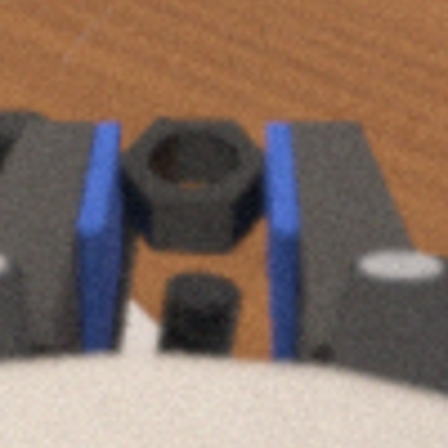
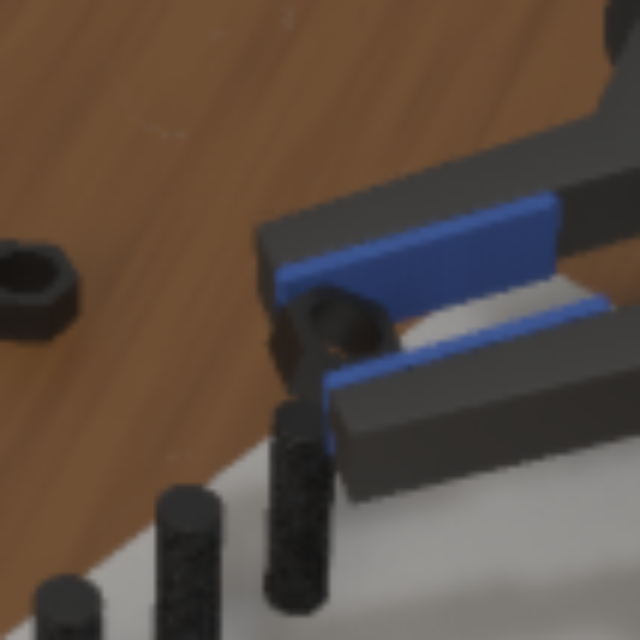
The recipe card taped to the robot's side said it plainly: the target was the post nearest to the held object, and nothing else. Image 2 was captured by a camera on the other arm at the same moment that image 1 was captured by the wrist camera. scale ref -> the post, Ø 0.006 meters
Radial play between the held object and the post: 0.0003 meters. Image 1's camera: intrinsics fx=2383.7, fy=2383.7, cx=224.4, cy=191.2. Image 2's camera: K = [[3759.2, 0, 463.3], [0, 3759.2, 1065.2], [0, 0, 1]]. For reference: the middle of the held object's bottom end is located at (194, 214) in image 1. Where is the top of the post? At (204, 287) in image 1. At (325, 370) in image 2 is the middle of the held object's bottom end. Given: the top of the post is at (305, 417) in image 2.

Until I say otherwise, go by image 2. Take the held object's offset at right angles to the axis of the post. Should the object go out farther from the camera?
Yes
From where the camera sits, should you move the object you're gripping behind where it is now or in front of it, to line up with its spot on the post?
Behind
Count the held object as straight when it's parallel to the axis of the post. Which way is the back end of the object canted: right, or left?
It's canted right.
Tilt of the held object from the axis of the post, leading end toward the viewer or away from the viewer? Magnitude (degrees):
Away, 2°
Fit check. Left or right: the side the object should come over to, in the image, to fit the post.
Left
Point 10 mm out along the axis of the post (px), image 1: (224, 164)
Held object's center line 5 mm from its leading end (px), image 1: (193, 159)
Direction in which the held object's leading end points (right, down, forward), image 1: [0.00, 0.78, 0.63]
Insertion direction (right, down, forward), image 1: [-0.14, 0.90, 0.41]
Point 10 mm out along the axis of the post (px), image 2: (310, 326)
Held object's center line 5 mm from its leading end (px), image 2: (344, 329)
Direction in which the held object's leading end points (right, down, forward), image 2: [-0.35, 0.57, 0.74]
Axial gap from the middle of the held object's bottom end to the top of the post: 6 mm
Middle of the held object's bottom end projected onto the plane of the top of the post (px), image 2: (322, 427)
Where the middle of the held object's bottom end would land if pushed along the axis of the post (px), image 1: (182, 290)
